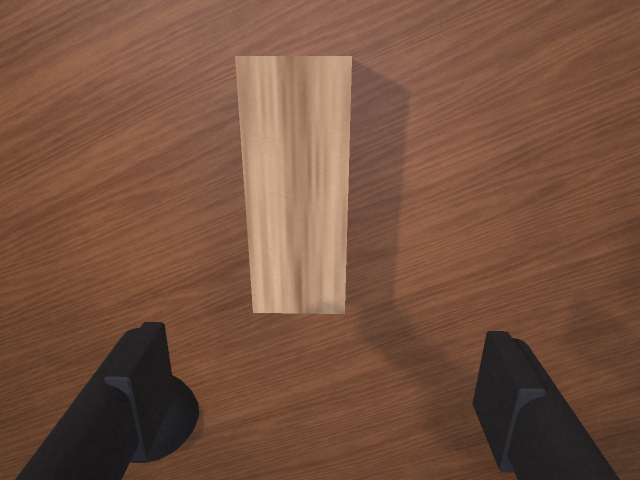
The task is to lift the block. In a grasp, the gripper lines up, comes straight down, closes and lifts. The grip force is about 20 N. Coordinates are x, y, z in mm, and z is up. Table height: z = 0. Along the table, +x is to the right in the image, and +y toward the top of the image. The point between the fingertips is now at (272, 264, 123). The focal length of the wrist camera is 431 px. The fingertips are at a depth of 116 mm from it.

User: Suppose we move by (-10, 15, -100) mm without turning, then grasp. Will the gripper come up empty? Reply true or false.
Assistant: false
